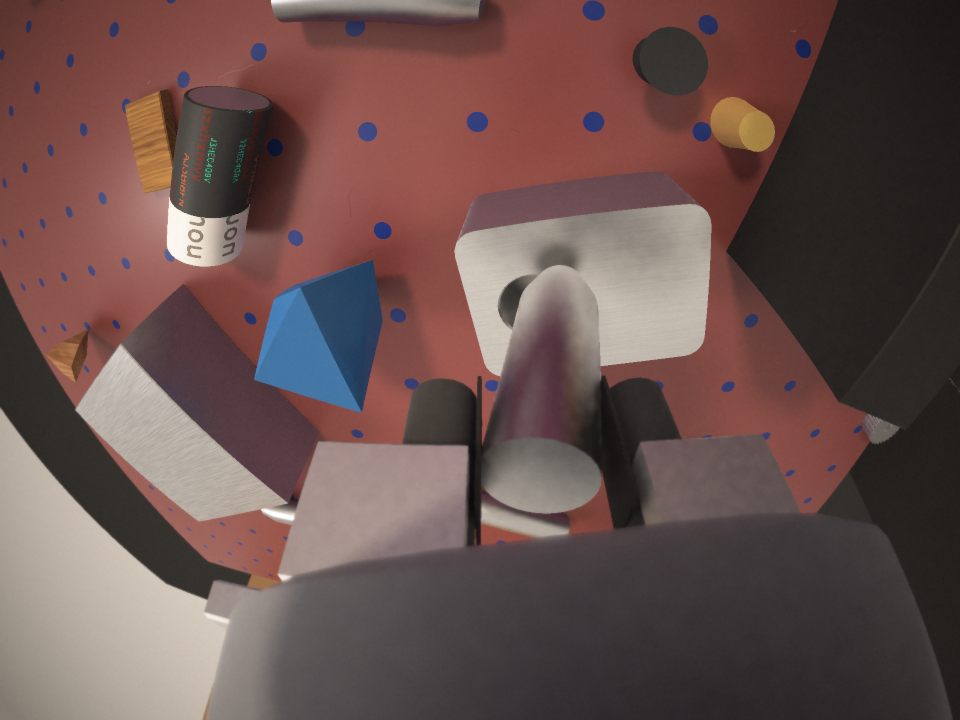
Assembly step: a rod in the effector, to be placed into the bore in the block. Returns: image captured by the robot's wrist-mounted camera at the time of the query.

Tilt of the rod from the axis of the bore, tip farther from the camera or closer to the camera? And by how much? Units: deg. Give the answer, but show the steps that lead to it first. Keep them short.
Tip at [560, 287]
50 mm back along its center line: [546, 418]
If it were straight, that would be at [574, 422]
The difference has a component of 4.3 px closer to the camera
At about 3.81 px/mm, that's 4.3 / 3.81 = 1.1 mm
Its tail end leans asin(1.1 / 50) = 1° that way, so its tip points farther from the camera
Final answer: Farther, 1°
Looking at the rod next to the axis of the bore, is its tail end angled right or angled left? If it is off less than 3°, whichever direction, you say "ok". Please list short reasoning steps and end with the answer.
Tip at [560, 287]
50 mm back along its center line: [546, 418]
If it were straight, that would be at [574, 422]
The difference has a component of 28.2 px left
At about 5.52 px/mm, that's 28.2 / 5.52 = 5.1 mm
Its tail end leans asin(5.1 / 50) = 6° that way, so its tip points right
Final answer: Left
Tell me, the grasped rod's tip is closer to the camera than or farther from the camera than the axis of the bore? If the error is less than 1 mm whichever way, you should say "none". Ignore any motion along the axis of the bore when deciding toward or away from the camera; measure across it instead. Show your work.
Tip at [560, 287], bore at [534, 306]
Gap along the axis ≈ 7.6 mm
Pushed straight in, it lands at [558, 274]
Its miss has a component of 30.5 px closer to the camera
Scale that way ≈ 2.96 px/mm
Offset = 30.5 / 2.96 = 10.3 mm
Final answer: Closer
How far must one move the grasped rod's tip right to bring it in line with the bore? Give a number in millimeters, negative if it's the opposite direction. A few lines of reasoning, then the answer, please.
Tip at [560, 287], bore at [534, 306]
Gap along the axis ≈ 7.6 mm
Pushed straight in, it lands at [558, 274]
Its miss has a component of 26.9 px right
Scale that way ≈ 3.39 px/mm
Offset = 26.9 / 3.39 = 7.9 mm
Final answer: -7.9
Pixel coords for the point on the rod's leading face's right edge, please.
[585, 287]
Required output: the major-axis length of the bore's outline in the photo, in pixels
69 px
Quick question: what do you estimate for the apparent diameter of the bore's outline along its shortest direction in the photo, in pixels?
58 px
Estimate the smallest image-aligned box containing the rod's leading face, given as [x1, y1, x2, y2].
[536, 265, 585, 308]
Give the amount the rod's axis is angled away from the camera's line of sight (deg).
28°
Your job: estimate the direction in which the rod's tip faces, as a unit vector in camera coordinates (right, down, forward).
[0.19, -0.60, 0.78]
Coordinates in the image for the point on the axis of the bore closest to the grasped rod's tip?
[534, 320]
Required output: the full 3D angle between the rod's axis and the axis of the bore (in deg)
6°
